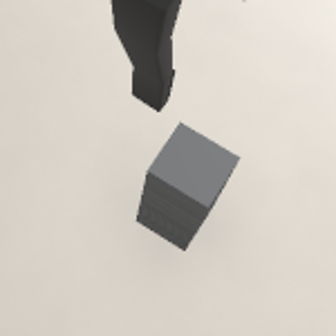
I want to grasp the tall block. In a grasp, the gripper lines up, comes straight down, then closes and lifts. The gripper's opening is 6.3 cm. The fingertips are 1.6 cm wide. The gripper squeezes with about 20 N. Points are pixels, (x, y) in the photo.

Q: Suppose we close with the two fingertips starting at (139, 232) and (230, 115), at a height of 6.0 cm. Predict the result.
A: It's held firmly, and lifts cleanly.
